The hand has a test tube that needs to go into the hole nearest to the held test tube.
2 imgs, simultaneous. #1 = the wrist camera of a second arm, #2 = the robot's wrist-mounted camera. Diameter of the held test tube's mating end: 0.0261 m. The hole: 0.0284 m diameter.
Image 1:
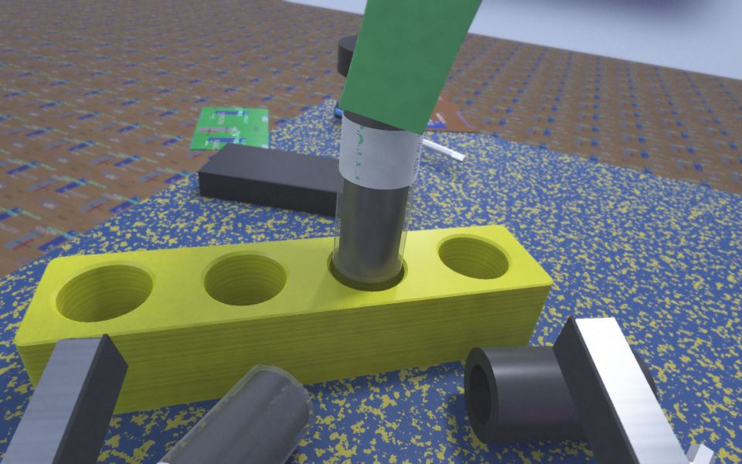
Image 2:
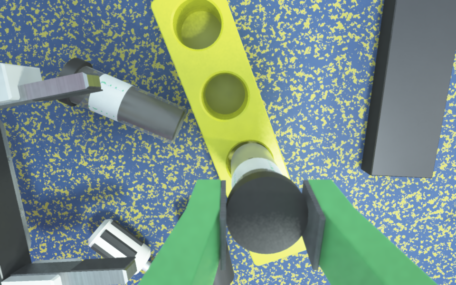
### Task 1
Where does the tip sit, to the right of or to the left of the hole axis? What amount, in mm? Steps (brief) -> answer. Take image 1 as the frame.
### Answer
Tip at (367,262), hole at (367,264)
Gap along the axis ≈ 0.2 mm
Pushed straight in, it lands at (367,263)
Its miss has a component of 0.7 px left
Scale that way ≈ 2.66 px/mm
Offset = 0.7 / 2.66 = 0.3 mm
So: left, 0.3 mm
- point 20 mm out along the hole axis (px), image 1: (372,219)
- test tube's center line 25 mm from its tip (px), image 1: (373,205)
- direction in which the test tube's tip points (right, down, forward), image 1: [-0.09, 0.84, 0.54]
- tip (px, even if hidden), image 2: (251,163)
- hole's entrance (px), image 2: (250,163)
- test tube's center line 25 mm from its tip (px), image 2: (255,175)
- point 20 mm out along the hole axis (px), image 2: (252,172)
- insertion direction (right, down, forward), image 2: [0.00, -0.19, 0.98]
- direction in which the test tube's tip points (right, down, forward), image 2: [0.00, -0.19, 0.98]
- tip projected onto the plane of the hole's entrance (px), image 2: (251,163)
